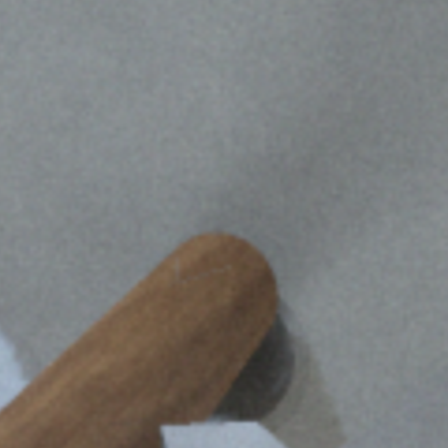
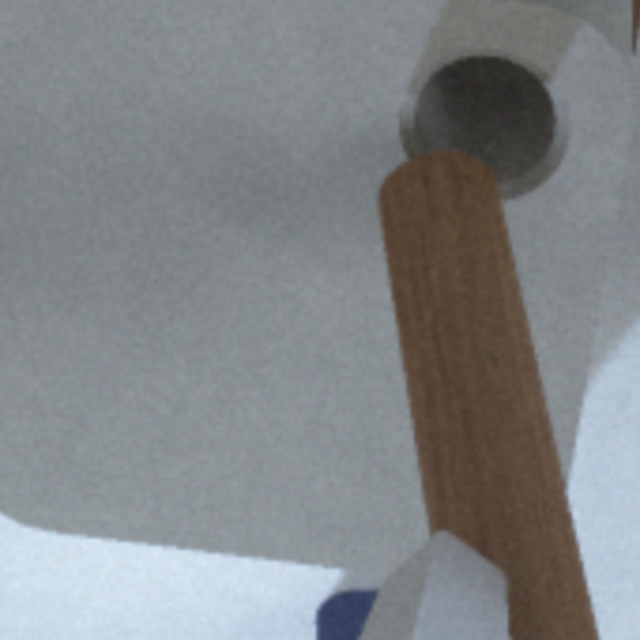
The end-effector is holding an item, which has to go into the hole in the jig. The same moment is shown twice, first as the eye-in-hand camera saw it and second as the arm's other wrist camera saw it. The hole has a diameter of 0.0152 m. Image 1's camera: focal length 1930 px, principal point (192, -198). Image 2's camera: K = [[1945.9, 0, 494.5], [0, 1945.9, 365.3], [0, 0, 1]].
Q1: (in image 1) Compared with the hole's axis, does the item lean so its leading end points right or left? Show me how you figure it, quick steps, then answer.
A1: Leading end at (217, 294)
50 mm back along its center line: (105, 423)
If it were straight, that would be at (277, 431)
The difference has a component of 169.9 px left
At about 12.41 px/mm, that's 169.9 / 12.41 = 13.7 mm
Its back end leans asin(13.7 / 50) = 16° that way, so its leading end points right
Final answer: Right

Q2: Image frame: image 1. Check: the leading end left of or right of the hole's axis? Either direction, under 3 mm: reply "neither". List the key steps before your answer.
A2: Leading end at (217, 294), hole at (226, 364)
Gap along the axis ≈ 3.3 mm
Pushed straight in, it lands at (214, 287)
Its miss has a component of 11.7 px left
Scale that way ≈ 9.26 px/mm
Offset = 11.7 / 9.26 = 1.3 mm
Final answer: neither

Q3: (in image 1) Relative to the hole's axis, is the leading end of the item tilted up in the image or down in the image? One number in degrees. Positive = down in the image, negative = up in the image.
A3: 0

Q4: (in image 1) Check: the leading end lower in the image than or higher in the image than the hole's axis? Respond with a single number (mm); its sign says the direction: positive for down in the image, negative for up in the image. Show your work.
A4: Leading end at (217, 294), hole at (226, 364)
Gap along the axis ≈ 3.3 mm
Pushed straight in, it lands at (214, 287)
Its miss has a component of 77.1 px up in the image
Scale that way ≈ 9.37 px/mm
Offset = 77.1 / 9.37 = 8.2 mm
Final answer: -8.2

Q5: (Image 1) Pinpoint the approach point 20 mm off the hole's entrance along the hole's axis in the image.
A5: (247, 416)

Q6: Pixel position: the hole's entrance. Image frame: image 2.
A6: (484, 127)

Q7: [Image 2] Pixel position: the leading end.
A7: (438, 198)

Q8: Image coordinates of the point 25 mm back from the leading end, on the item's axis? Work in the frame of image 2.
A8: (469, 364)

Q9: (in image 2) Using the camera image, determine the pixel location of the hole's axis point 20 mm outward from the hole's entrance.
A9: (472, 222)

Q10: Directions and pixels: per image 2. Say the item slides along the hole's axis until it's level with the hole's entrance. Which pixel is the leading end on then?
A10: (440, 183)

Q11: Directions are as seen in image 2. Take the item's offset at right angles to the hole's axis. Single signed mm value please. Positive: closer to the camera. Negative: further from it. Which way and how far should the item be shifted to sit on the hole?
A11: 7.4

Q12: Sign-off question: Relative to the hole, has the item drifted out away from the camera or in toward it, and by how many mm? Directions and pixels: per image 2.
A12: Out away from the camera, 7.4 mm

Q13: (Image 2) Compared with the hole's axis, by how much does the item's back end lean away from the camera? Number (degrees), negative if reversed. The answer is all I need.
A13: 10
